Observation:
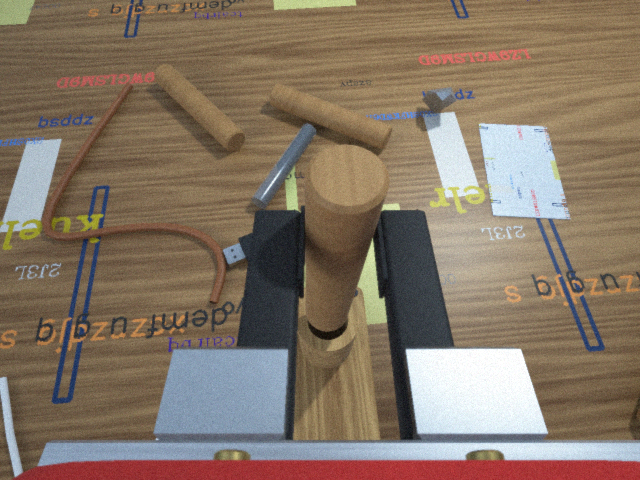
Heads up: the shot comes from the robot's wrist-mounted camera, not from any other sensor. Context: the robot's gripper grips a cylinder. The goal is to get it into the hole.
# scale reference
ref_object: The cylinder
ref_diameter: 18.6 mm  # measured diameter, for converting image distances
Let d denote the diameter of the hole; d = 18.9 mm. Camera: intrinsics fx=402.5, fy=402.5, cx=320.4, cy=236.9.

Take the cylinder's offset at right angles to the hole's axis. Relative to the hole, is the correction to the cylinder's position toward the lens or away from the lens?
Toward the lens
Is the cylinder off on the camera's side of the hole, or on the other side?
the other side
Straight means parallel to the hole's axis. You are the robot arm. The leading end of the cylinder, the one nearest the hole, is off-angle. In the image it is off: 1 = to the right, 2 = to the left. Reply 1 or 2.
2
